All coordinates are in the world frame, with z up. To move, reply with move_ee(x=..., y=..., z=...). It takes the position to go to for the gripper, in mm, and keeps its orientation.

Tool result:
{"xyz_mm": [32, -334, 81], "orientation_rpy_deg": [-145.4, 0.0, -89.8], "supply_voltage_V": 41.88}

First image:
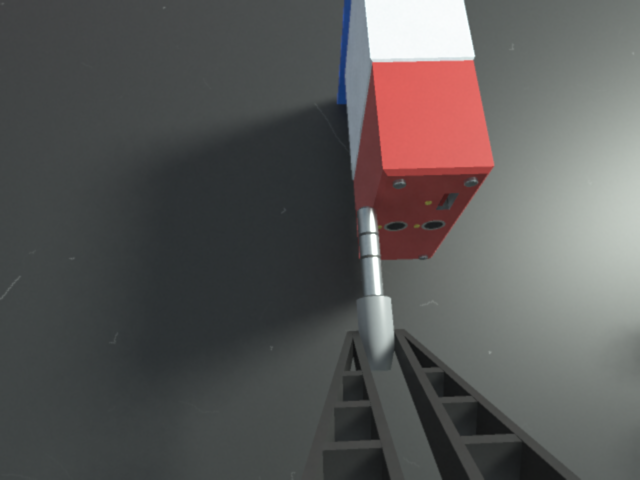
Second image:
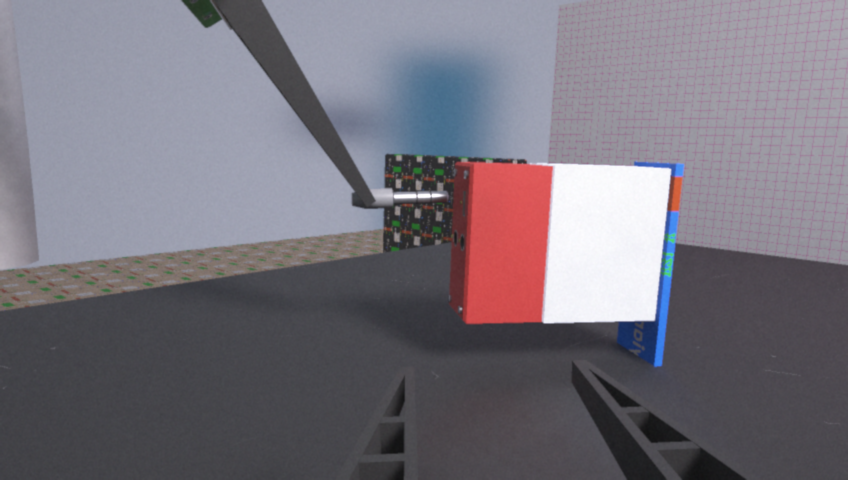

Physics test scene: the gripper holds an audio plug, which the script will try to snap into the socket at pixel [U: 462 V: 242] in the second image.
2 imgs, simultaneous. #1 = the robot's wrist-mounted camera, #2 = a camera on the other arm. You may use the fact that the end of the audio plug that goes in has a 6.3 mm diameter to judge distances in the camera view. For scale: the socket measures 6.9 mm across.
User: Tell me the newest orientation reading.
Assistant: [-145.4, 0.0, -89.8]

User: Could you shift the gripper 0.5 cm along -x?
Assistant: move_ee(x=27, y=-334, z=81)
